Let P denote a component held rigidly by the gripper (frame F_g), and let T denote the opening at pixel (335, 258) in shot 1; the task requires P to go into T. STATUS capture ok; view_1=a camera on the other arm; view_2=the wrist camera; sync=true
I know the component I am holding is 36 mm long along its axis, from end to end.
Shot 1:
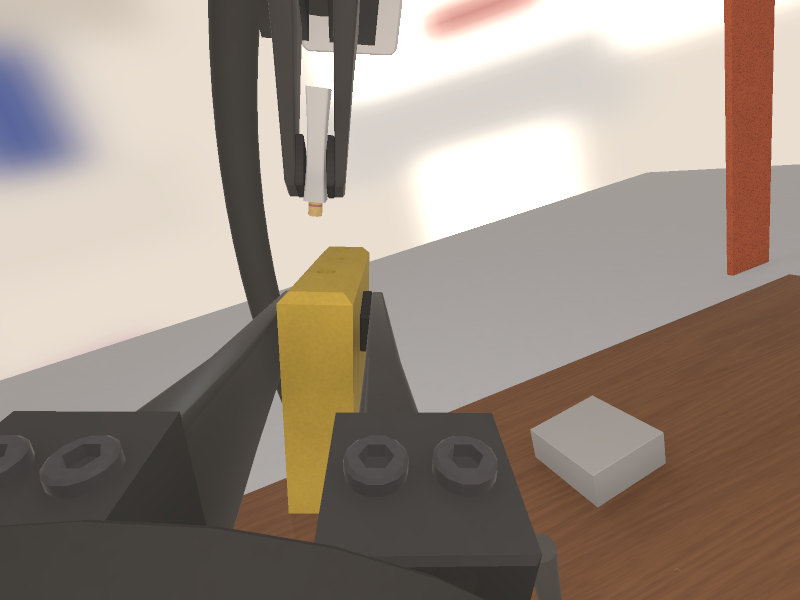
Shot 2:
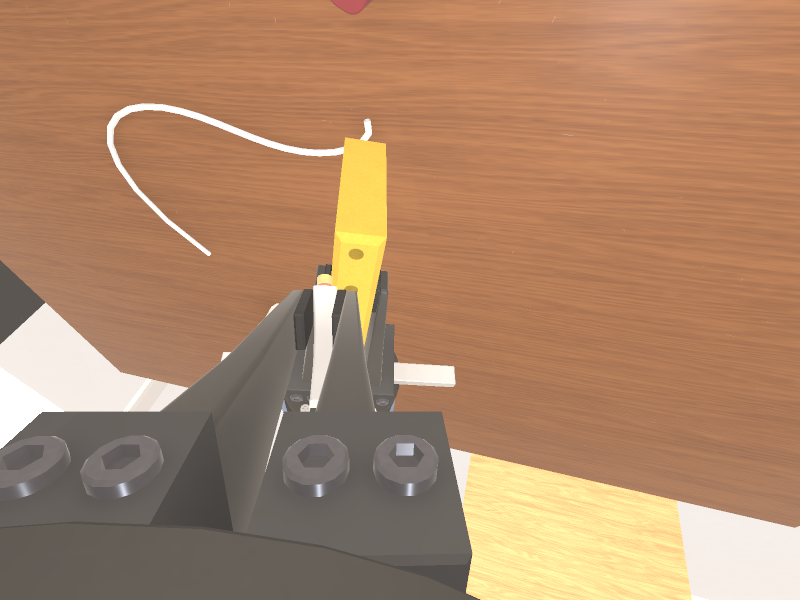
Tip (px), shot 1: [315, 215]
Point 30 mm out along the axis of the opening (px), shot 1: [333, 145]
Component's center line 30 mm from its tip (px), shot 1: [318, 110]
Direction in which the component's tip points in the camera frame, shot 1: [-0.11, 0.90, 0.41]
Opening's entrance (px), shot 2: [351, 290]
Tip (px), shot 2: [324, 278]
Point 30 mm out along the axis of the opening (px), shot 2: [346, 370]
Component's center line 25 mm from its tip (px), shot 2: [323, 361]
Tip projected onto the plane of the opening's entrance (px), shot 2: [328, 251]
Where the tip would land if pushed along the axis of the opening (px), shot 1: [316, 248]

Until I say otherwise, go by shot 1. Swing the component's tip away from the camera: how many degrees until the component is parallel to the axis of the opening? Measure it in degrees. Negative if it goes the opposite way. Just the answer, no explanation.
-8.5

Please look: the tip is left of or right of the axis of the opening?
Left

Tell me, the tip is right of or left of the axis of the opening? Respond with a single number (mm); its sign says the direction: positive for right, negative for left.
-6

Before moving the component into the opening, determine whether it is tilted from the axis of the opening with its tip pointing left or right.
Left

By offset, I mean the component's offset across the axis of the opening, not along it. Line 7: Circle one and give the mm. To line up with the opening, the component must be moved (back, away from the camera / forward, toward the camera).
Forward, toward the camera, 17 mm

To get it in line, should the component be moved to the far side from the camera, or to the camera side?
To the camera side, 17 mm.

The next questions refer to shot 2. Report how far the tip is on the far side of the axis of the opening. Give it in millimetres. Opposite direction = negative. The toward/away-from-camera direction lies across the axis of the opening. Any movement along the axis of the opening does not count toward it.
-16
